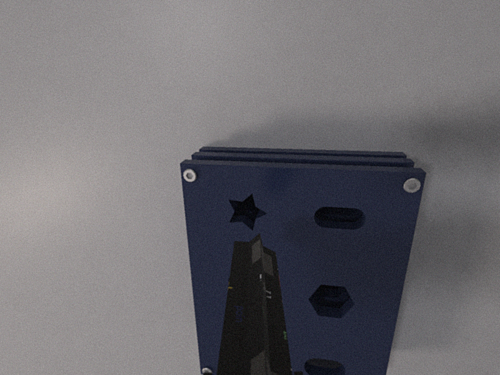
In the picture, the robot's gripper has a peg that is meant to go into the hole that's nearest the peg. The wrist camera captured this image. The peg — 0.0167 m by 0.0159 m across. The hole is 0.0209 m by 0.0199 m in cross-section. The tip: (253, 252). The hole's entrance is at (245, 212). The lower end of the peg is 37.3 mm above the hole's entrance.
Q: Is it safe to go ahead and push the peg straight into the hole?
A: Not yet. Swing the peg's tail end 8° left and 7° away from the camera, pivoting on its tip. Shift the peg 9 mm left and 4 mm away from the camera. Then slide it straight in.
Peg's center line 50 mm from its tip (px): (252, 359)
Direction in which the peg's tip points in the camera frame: [0.01, -0.29, 0.96]
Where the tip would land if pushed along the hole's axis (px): (265, 211)
